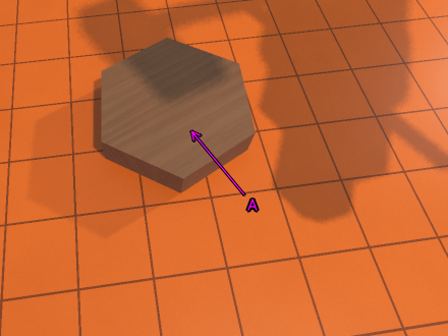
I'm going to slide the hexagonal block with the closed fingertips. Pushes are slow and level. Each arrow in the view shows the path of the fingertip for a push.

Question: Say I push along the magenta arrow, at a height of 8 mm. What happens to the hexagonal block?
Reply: It slides along with almost no turn.
